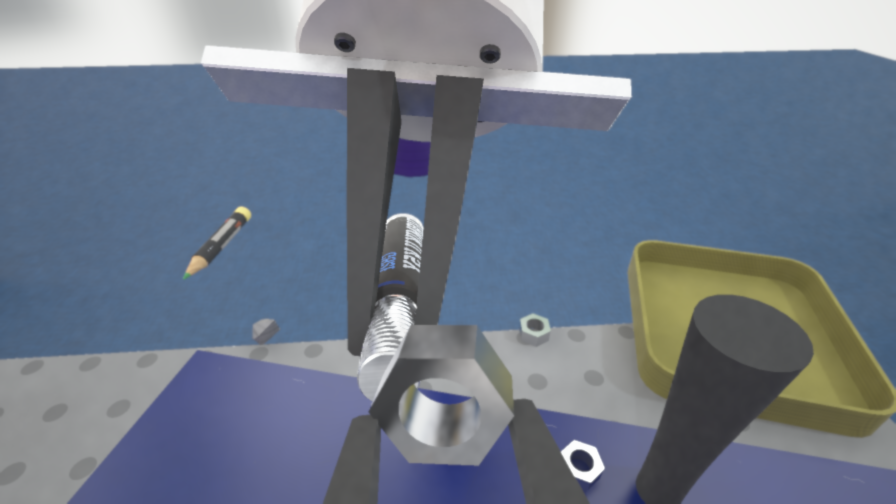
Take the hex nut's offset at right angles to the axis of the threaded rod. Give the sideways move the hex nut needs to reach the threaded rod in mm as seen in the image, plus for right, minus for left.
-10.3 mm
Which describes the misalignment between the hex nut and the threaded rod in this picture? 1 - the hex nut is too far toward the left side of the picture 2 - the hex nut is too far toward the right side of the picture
2
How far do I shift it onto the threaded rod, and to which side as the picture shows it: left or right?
10.3 mm to the left
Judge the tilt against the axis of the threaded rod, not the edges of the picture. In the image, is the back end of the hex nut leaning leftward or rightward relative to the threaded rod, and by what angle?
Leftward, 10°
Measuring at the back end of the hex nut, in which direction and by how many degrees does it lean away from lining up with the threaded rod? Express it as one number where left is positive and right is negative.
+10°
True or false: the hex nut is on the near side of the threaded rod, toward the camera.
True
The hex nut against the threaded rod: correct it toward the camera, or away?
away
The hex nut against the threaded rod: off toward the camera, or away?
toward the camera
